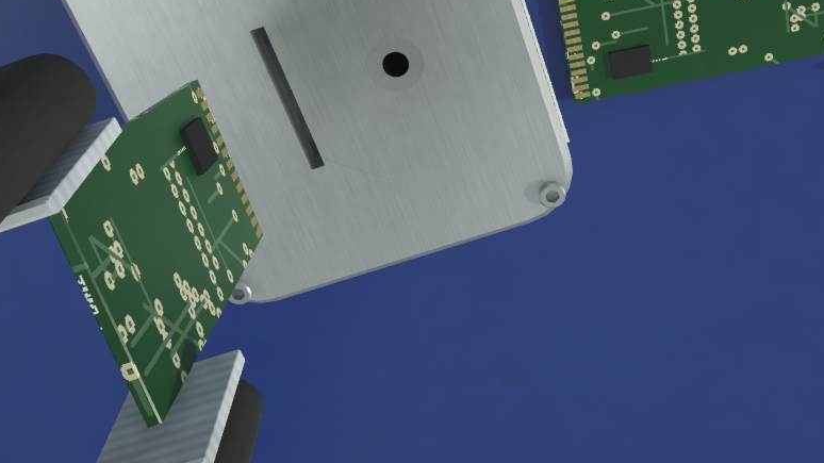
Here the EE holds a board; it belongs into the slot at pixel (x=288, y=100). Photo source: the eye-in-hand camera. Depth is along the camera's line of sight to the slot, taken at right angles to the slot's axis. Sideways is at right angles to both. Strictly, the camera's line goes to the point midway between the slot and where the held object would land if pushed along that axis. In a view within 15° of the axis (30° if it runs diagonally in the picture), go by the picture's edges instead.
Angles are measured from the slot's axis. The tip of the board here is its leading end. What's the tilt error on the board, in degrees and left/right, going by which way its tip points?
4° right
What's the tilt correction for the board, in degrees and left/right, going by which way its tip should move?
4° left
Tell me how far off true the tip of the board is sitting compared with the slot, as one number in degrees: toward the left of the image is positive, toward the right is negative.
-4°
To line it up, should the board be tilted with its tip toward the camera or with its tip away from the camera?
Tilt it 10° with its tip toward the camera.
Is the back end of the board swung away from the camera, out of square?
No
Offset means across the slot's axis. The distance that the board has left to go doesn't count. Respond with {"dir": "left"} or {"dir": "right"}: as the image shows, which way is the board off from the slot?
{"dir": "left"}
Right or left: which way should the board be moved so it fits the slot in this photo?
right
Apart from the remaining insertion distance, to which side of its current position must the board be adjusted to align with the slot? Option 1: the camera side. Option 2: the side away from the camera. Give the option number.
1
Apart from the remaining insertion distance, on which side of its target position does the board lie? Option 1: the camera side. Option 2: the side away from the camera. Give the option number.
2
